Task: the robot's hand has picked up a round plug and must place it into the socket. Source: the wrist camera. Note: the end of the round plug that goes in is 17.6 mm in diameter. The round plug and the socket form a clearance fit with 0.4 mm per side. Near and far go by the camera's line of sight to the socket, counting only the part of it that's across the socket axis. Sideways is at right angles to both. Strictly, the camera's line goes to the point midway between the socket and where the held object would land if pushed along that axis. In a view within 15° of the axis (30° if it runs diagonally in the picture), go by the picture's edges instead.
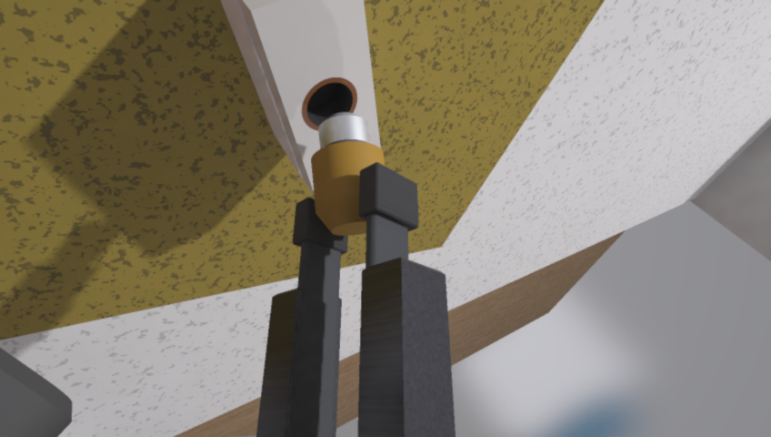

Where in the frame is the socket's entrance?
(330, 105)
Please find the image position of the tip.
(342, 121)
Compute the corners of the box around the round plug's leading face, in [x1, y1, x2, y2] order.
[325, 112, 360, 130]
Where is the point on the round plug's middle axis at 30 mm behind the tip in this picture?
(352, 202)
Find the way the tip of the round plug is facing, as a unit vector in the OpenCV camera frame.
[-0.14, -0.95, 0.27]
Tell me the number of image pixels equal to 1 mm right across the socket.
2.8
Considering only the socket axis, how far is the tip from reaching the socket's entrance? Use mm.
10.3 mm
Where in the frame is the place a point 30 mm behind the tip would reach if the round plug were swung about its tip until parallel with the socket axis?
(386, 176)
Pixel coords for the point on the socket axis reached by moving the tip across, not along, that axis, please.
(343, 121)
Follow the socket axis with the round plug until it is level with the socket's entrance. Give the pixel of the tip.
(330, 105)
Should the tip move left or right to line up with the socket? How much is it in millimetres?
0.0 mm
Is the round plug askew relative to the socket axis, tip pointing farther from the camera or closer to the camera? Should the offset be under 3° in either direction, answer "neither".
closer
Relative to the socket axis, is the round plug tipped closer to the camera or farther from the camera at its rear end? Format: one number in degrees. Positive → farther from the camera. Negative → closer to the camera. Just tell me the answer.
+12
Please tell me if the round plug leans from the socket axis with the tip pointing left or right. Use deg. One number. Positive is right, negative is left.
+28
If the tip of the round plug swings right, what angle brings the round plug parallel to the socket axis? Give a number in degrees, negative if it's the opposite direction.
-28
